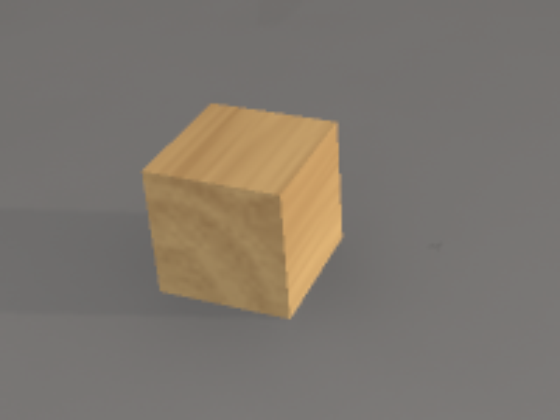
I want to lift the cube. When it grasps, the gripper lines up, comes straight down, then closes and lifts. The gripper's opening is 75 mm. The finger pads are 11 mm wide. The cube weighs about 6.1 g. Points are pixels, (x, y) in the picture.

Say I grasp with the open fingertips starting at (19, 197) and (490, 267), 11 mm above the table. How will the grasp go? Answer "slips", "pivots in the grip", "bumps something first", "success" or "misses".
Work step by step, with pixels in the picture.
Way in: clear.
The fingers overlap it by 11 mm from their tips.
Width at the pads: 21 mm
Once gripped, the pads press on it head-on.
Weight: about 6.1 g
Center of mass: (249, 206), 7 mm horizontally from the middle of where it's gripped
The pads can hold that.
Answer: success
